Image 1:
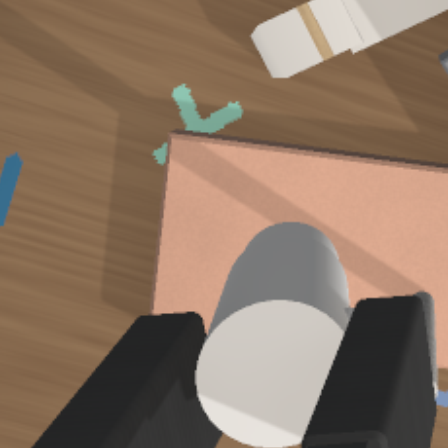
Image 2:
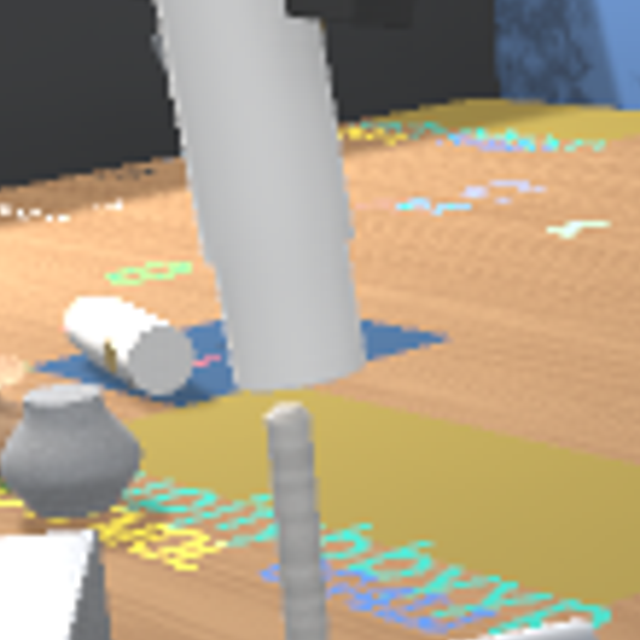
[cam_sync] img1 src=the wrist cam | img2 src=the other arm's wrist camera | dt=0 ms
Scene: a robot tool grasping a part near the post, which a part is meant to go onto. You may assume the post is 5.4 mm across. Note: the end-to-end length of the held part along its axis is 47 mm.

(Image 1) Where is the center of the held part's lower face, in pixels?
(290, 268)

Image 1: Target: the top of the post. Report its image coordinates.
(421, 393)

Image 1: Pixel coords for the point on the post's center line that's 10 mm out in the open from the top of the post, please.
(421, 417)

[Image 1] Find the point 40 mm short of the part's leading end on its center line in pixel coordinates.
(279, 353)

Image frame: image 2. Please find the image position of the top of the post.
(286, 406)

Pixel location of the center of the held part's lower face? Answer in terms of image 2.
(300, 374)

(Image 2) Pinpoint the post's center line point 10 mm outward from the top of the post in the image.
(279, 324)

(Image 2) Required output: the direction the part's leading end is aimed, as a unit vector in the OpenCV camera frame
[0.16, 0.94, 0.30]

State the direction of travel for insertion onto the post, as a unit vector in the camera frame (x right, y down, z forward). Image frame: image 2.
[0.07, 0.94, 0.34]

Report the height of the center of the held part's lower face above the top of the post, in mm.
11.4 mm

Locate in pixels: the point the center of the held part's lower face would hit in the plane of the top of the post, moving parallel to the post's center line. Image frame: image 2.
(309, 477)

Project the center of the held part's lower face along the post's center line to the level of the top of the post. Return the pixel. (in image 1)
(299, 250)

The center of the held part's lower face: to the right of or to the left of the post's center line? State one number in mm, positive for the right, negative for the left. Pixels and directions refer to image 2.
1.9

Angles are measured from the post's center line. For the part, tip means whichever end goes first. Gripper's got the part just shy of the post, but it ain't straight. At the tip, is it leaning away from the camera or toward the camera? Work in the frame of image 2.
Toward

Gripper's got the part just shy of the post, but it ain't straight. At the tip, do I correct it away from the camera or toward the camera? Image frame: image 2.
Away

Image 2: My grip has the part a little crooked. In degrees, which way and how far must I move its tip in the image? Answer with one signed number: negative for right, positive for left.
4.9°

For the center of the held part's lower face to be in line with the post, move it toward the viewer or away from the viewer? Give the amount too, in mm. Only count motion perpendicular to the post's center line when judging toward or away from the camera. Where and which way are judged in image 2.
Away, 31.4 mm

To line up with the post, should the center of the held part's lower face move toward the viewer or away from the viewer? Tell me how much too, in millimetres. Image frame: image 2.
Away, 31.4 mm

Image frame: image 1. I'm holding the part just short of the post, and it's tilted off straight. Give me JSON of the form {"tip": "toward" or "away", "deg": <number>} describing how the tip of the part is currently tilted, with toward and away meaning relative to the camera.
{"tip": "away", "deg": 1.8}
